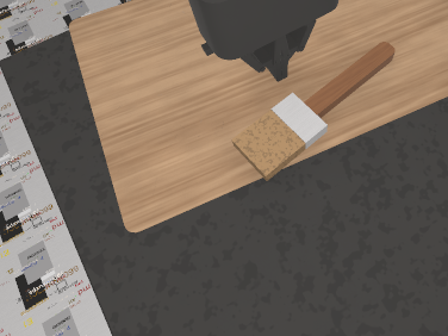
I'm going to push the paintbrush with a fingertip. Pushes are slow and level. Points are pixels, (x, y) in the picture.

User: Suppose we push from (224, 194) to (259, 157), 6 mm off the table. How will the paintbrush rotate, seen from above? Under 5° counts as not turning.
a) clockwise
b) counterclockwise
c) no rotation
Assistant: c
